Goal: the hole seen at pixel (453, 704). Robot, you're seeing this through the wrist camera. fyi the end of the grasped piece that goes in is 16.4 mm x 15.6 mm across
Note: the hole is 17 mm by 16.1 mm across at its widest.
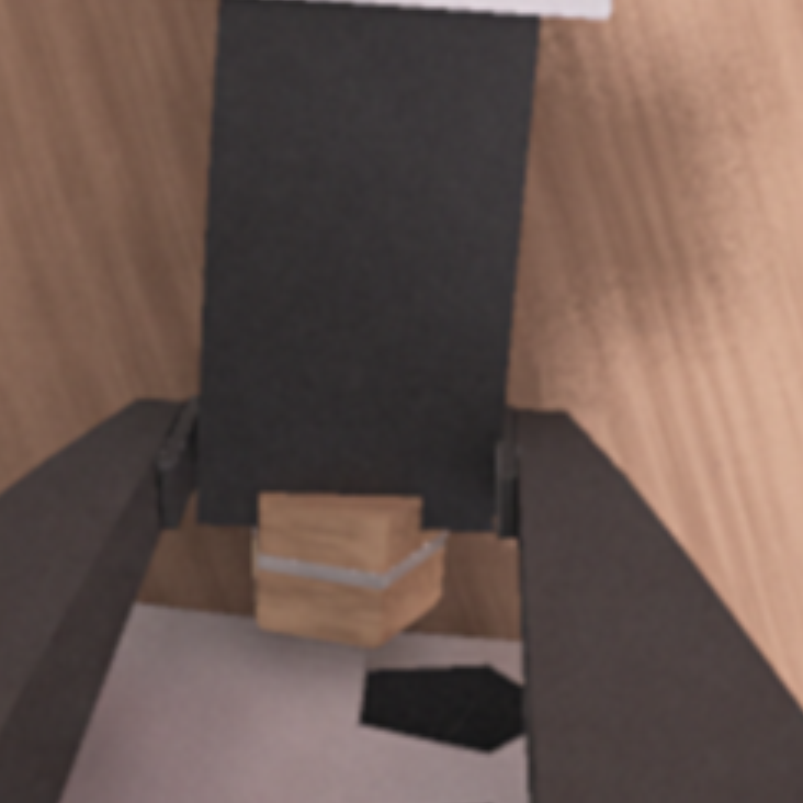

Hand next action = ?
Swing the grasped piece's rear end 5.4° away from the camera, pivoting on its leading end. Turn it 9.0° clockwise, as seen from its rear end. Move the grasped piece 9.9 mm right and 11.2 mm toward the camera. Then guide it straight in.
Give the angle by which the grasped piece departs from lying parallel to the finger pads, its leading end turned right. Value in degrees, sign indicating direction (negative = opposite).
-4.0
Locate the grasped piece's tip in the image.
[337, 603]
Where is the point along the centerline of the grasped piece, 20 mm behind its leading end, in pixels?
[349, 382]
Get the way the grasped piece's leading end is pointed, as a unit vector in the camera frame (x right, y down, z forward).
[-0.10, 0.98, 0.14]
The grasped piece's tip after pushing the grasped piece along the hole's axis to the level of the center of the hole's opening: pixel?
[335, 638]
